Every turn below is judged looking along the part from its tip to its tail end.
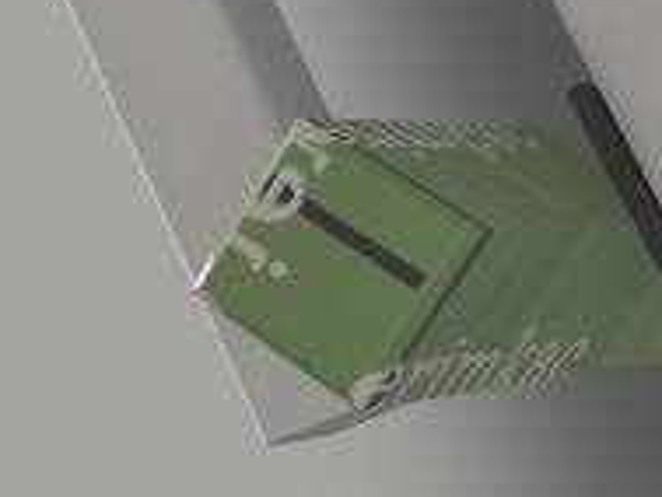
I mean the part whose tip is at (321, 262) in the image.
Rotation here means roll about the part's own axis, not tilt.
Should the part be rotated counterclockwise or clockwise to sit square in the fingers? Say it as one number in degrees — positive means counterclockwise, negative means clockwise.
-31
